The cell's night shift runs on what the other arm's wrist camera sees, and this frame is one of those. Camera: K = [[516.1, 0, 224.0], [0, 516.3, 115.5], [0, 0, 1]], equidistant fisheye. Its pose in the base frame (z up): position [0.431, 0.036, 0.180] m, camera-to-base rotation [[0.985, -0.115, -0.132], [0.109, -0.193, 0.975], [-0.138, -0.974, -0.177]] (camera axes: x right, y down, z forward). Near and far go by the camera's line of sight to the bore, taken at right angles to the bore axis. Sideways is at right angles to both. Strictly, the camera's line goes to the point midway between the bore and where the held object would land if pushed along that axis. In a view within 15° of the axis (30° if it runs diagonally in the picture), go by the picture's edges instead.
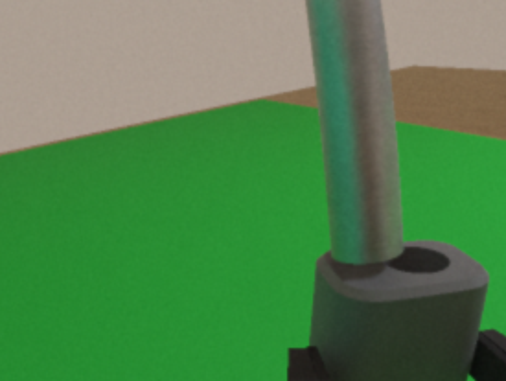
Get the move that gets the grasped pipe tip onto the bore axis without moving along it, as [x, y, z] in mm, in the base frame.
[9.9, 1.5, -1.6]

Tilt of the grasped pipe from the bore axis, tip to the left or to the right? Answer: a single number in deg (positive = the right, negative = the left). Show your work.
Tip at (367, 251)
30 mm back along its center line: (354, 90)
If it were straight, that would be at (378, 90)
The difference has a component of 24.6 px to the left
At about 5.54 px/mm, that's 24.6 / 5.54 = 4.4 mm
Its tail end leans asin(4.4 / 30) = 8° that way, so its tip points to the right
Answer: 8

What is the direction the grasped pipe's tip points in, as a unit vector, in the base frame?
[-0.01, -0.14, -0.99]

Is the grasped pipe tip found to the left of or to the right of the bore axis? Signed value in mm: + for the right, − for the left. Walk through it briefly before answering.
Tip at (367, 251), bore at (415, 259)
Gap along the axis ≈ 2.3 mm
Pushed straight in, it lands at (366, 262)
Its miss has a component of 48.3 px to the left
Scale that way ≈ 5.15 px/mm
Offset = 48.3 / 5.15 = 9.4 mm
Answer: -9.4

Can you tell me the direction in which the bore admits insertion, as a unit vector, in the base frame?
[-0.14, -0.07, -0.99]

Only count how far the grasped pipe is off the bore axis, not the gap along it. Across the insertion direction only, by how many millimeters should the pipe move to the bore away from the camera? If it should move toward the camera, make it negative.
+3.8 mm

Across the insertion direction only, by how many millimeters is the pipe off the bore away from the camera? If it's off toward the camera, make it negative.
-3.8 mm
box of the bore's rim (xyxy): [379, 246, 450, 273]
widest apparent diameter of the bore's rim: 71 px
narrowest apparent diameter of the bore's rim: 27 px
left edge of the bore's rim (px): (379, 256)
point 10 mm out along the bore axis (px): (420, 210)
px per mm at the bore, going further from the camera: 1.9
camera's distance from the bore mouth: 10.3 cm
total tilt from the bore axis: 9°
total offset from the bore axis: 10.1 mm
